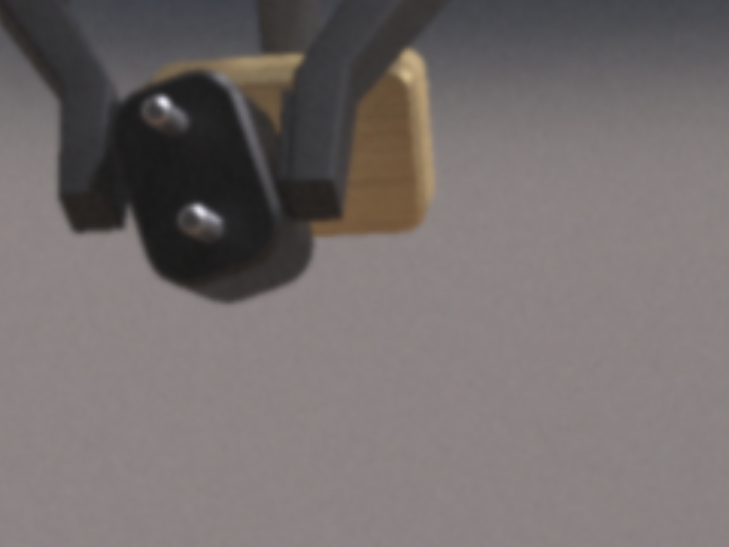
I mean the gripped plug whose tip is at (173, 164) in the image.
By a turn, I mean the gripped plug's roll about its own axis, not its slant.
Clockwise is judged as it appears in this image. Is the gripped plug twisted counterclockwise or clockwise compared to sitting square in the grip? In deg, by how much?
17° counterclockwise
